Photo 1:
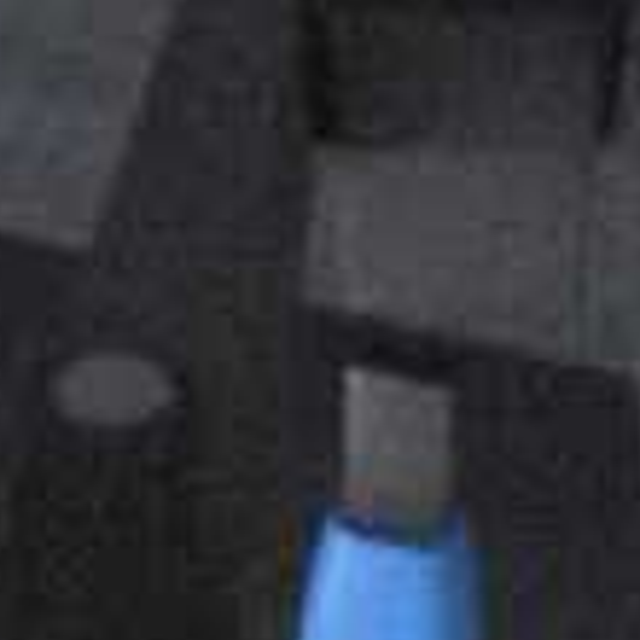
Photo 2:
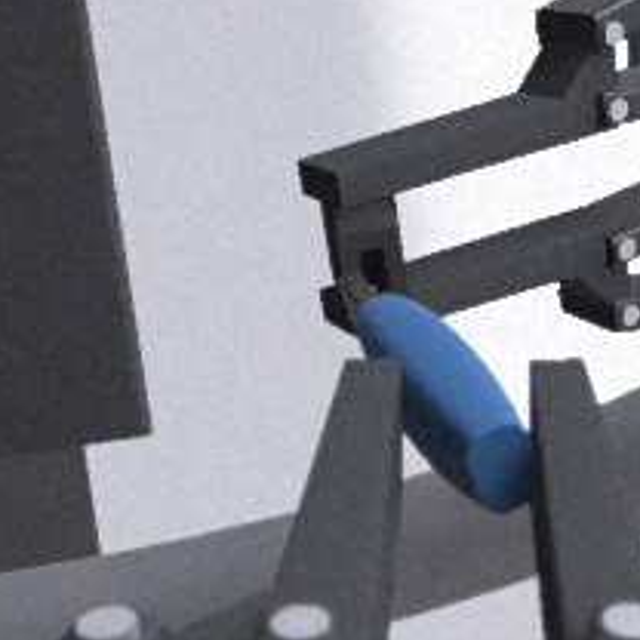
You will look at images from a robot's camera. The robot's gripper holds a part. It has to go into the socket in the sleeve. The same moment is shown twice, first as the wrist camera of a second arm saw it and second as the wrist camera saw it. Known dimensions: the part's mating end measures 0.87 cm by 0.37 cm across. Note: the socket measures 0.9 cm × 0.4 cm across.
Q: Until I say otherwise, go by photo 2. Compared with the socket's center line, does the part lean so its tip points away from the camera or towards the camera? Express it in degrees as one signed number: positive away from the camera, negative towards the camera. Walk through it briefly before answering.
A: Tip at (355, 297)
50 mm back along its center line: (444, 399)
If it were straight, that would be at (388, 431)
The difference has a component of 14.0 px towards the camera
At about 7.17 px/mm, that's 14.0 / 7.17 = 2.0 mm
Its rear end leans asin(2.0 / 50) = 2° that way, so its tip points away from the camera
Answer: 2
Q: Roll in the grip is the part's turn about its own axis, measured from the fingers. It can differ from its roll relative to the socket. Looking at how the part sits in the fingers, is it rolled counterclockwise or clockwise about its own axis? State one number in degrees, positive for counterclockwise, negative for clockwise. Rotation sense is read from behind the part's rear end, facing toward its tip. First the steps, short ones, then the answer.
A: Across its tip, its midline runs from (345, 302) to (365, 293)
Square in the fingers, that would run from (344, 298) to (366, 296)
So it's rolled about 19° counterclockwise
Answer: 19
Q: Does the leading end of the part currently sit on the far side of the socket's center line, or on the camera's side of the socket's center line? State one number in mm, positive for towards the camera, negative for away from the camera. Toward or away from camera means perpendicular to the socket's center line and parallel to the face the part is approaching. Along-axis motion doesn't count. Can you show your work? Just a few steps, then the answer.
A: Photo 2: tip at (355, 297), socket at (374, 274)
Photo 1: tip at (406, 362), socket at (465, 242)
Let g be the gap along the axis, d the offset away from photo 2's camera, and s the offset to the right in photo 2
s ≈ -4.1 mm
In photo 2 it looks 2.6 mm out along the axis: 0.33 g + 0.94 d + 0.03 s = 2.6
In photo 1 it looks 9.4 mm out along the axis: 0.58 g + 0.09 d + 0.81 s = 9.4
Solving: g = 22.7 mm, d = -5.1 mm
Answer: 5.1
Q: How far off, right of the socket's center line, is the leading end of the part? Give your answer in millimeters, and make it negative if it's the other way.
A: -4.1
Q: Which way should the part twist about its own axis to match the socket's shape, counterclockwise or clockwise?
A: clockwise
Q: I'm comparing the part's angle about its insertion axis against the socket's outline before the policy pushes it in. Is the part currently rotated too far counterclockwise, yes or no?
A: Yes.
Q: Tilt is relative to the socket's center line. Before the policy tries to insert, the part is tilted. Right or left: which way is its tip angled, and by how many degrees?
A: Left, 9 degrees
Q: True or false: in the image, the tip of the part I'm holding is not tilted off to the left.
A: False
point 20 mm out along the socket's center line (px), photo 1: (465, 395)
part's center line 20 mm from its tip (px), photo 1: (396, 522)
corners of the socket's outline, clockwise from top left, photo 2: (359, 252), (382, 248), (389, 296), (367, 299)
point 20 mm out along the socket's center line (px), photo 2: (386, 313)
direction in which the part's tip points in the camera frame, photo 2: [-0.29, -0.33, 0.90]
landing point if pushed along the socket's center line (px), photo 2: (344, 254)
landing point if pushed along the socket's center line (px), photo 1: (400, 188)
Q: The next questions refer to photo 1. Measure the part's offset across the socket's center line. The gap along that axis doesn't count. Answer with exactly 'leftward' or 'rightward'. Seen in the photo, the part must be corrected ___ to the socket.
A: rightward
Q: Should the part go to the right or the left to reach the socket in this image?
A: The right
